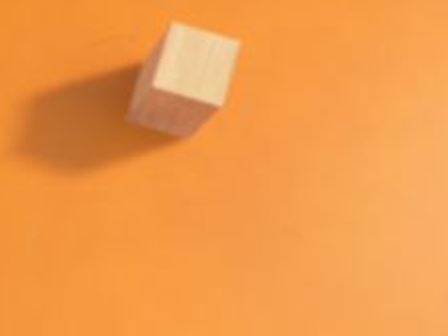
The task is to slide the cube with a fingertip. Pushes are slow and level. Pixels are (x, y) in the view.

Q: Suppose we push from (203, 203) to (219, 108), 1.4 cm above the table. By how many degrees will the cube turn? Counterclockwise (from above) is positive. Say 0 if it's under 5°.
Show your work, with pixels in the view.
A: In the view, it goes mostly up.
The center of mass is at (180, 82). Projected to the push's height, it's at (185, 76).
The push's line passes right of the center of mass.
Pushing up, right of the center of mass, turns it counterclockwise.
Answer: 22
